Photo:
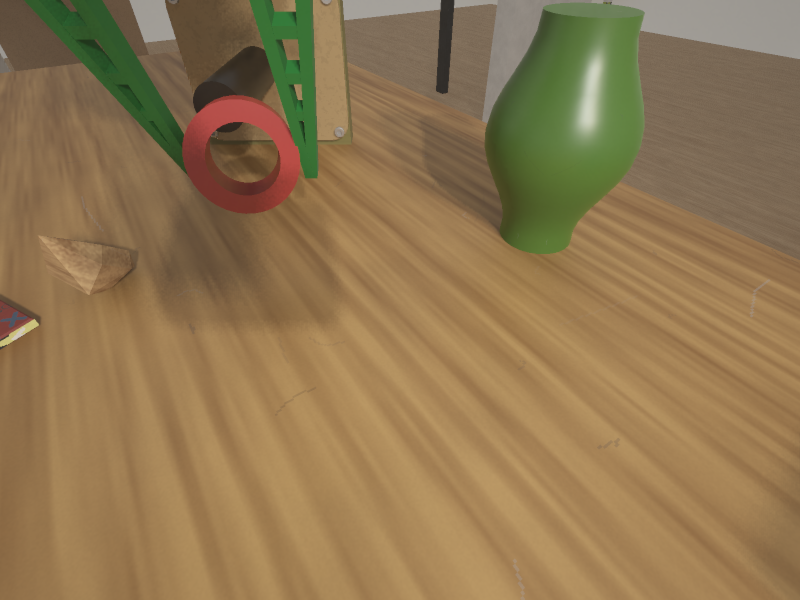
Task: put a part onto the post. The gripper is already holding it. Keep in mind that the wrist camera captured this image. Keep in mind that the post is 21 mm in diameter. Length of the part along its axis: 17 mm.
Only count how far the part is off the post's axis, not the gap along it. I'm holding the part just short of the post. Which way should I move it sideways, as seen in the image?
Left.
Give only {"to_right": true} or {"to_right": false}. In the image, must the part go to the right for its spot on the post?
{"to_right": false}
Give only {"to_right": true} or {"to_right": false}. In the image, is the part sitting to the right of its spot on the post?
{"to_right": true}
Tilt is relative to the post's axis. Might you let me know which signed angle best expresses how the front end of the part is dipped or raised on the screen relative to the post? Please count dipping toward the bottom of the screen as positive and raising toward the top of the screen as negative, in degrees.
+12°
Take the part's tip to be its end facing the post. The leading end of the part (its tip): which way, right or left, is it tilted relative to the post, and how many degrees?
Left, 17°
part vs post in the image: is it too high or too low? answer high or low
high
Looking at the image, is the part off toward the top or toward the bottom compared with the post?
It's off toward the top of the image.
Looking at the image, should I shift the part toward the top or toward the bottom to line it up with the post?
Shift it toward the bottom of the image.
